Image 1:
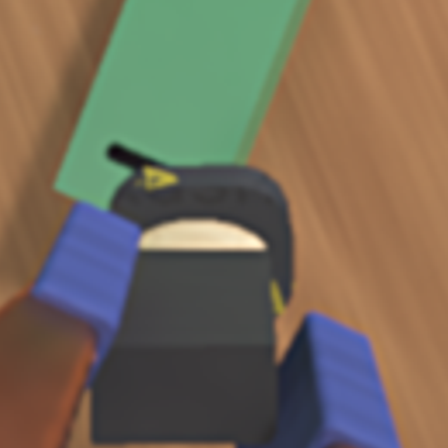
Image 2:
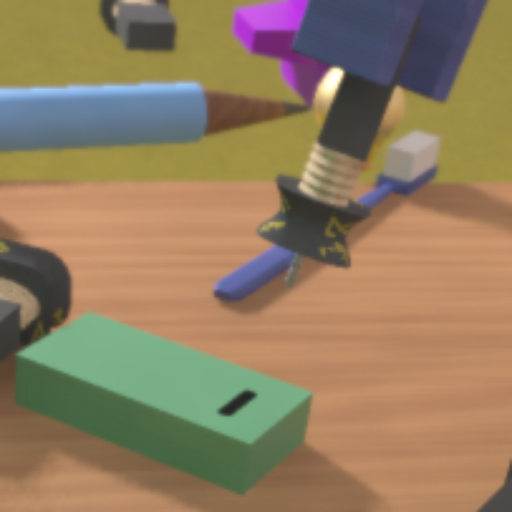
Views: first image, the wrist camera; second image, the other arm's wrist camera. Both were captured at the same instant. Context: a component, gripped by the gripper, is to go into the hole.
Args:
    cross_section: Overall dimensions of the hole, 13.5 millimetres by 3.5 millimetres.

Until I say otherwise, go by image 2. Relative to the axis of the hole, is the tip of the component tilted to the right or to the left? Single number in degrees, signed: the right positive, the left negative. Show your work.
Tip at (289, 282)
30 mm back along its center line: (344, 142)
If it were straight, that would be at (312, 141)
The difference has a component of 31.7 px to the right
At about 5.0 px/mm, that's 31.7 / 5.0 = 6.3 mm
Its tail end leans asin(6.3 / 30) = 12° that way, so its tip points to the left
Final answer: -12
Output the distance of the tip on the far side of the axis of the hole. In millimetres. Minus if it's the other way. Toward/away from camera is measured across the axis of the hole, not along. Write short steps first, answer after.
Image 2: tip at (289, 282), hole at (237, 403)
Image 1: tip at (201, 216), hole at (140, 163)
Let g be the gap along the axis, d the offset away from image 2's camera, and s the offset to the right in image 2
s ≈ 7.0 mm
In image 2 it looks 26.6 mm out along the axis: 0.88 g + 0.48 d - 0.01 s = 26.6
In image 1 it looks -7.5 mm out along the axis: 0.32 g - 0.93 d + 0.16 s = -7.5
Solving: g = 21.3 mm, d = 16.6 mm
Final answer: 16.6
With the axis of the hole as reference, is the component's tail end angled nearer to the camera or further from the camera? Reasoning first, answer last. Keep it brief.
If it were straight, the component would be seen about 67° from end-on
It's seen about 80° from end-on
Its tail end leans 80 - 67 = 13° further from the camera, so its tip points nearer to the camera
Final answer: further
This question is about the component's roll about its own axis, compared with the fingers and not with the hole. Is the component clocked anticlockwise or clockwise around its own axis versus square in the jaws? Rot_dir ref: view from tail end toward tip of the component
anticlockwise
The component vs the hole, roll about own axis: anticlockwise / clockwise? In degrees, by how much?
21 degrees anticlockwise
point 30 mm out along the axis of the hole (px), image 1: (76, 176)
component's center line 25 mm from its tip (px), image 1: (195, 277)
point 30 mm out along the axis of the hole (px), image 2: (257, 270)
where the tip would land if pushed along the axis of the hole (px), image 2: (275, 372)
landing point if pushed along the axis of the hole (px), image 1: (233, 202)
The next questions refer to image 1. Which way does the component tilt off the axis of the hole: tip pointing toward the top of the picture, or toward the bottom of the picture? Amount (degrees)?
15 degrees up
